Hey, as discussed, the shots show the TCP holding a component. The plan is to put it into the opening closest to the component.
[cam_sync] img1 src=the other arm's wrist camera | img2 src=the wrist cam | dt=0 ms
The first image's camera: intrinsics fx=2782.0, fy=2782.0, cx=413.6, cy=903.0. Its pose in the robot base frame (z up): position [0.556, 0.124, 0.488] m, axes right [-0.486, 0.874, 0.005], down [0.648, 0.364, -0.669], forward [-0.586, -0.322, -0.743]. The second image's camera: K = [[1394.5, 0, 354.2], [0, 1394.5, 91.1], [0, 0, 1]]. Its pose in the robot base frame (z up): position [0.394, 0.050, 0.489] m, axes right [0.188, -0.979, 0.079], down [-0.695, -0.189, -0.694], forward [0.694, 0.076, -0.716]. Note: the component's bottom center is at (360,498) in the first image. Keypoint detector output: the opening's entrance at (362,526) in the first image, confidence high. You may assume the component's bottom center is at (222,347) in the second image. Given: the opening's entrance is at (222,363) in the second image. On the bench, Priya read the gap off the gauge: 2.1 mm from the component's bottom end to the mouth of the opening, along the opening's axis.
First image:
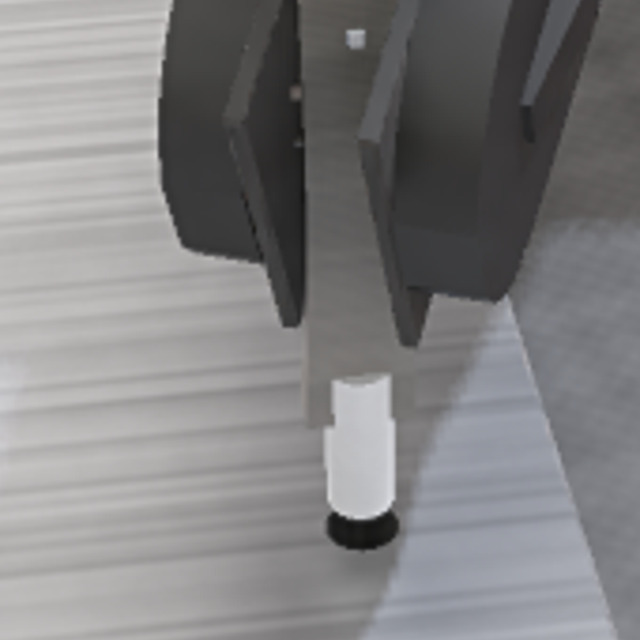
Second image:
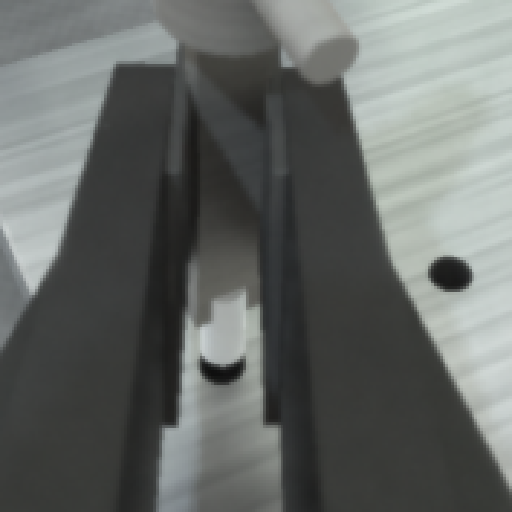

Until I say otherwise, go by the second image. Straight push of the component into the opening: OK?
Yes. It's lined up and straight, so push it straight in.

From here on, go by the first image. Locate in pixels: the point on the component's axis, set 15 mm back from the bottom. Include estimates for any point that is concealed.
(356,261)

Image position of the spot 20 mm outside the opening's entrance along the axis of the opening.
(358,208)

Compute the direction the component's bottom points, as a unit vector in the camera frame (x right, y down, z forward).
[0.00, 0.67, 0.74]

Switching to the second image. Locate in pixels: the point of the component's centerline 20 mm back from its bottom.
(226,190)

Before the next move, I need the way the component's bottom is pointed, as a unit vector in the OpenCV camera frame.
[-0.08, 0.69, 0.72]

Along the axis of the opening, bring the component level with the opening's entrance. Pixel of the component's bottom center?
(222,361)

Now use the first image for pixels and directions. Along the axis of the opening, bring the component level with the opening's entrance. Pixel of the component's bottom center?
(360,528)
